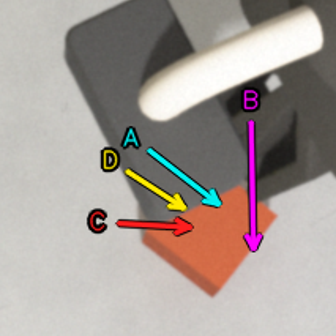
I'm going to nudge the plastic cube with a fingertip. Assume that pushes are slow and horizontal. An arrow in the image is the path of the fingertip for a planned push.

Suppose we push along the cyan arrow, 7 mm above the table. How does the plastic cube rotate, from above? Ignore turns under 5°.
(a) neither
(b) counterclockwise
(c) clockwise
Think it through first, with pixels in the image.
The push goes from (149, 150) to (218, 203).
In the image, it goes mostly right.
The center of mass is at (207, 229). Projected to the push's height, it's at (204, 233).
The push's line passes above the center of mass.
Pushing right, above the center of mass, turns it clockwise.
Answer: c
